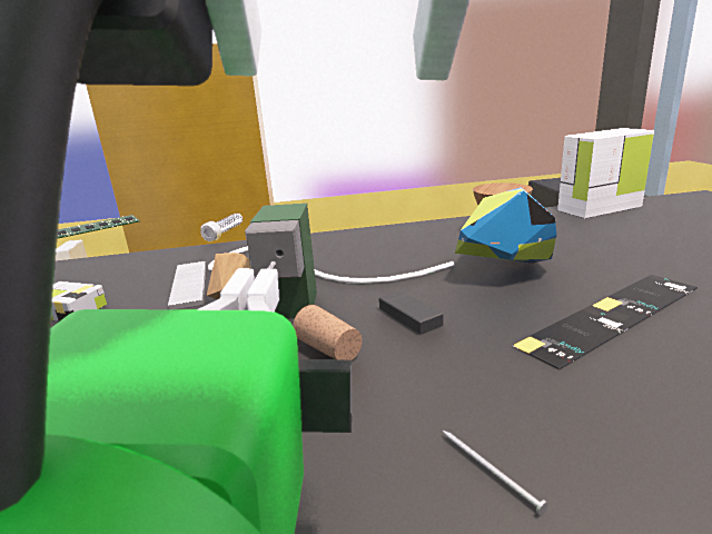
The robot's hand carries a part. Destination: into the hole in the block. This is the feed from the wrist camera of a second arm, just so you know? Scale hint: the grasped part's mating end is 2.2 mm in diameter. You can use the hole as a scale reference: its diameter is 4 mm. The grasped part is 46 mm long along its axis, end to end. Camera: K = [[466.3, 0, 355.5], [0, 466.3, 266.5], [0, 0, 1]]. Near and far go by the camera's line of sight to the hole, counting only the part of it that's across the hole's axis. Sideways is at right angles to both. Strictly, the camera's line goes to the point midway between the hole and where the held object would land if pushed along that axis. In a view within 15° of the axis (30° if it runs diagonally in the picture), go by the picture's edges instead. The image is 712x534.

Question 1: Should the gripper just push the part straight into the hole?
Not yet. Swing the part's rear end 2° right and 3° away from the camera, pivoting on its tip. Move the part 0.7 mm away from the camera. Then push it straight in.
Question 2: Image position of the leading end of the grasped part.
(274,261)
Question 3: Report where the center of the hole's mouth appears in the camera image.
(279,253)
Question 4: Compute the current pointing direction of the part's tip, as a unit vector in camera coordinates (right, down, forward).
[0.03, -0.30, 0.95]
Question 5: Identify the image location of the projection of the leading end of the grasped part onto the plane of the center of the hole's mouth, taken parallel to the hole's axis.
(279,252)
